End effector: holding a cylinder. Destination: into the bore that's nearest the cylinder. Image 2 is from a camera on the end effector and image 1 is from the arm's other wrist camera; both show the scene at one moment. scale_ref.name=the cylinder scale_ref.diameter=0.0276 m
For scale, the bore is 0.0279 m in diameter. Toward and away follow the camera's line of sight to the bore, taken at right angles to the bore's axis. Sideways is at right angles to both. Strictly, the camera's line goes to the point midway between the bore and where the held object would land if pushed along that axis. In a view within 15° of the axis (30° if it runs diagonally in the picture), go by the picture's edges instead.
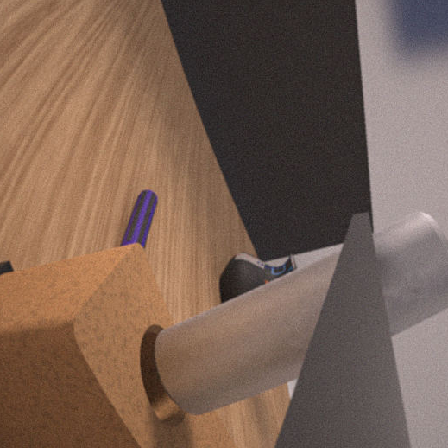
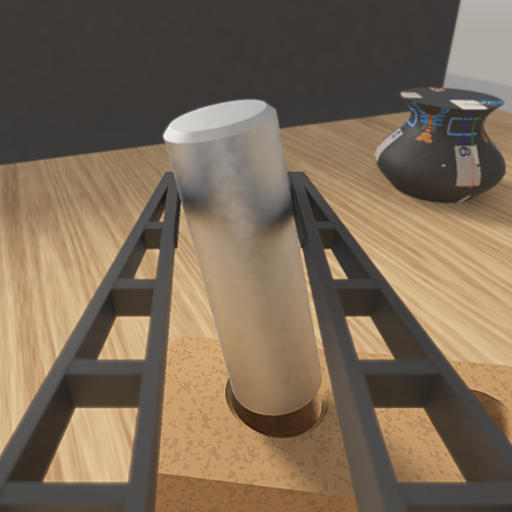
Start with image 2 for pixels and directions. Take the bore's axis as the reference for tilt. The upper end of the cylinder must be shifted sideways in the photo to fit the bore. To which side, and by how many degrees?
Right, 12.8°
